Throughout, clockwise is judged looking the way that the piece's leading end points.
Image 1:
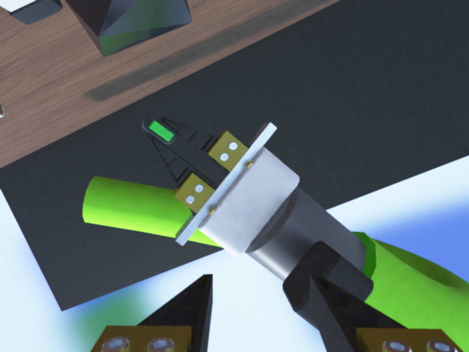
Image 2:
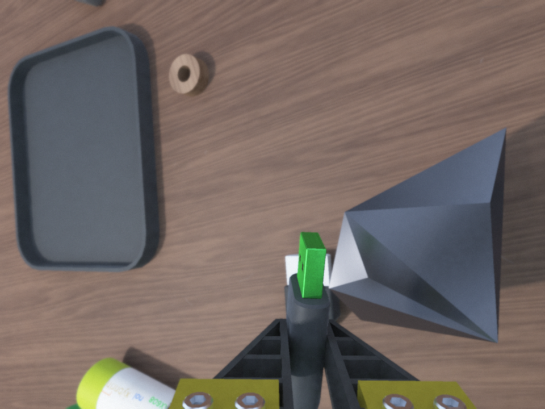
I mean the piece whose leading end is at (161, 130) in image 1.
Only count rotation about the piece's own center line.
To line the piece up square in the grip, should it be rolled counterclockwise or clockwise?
counterclockwise
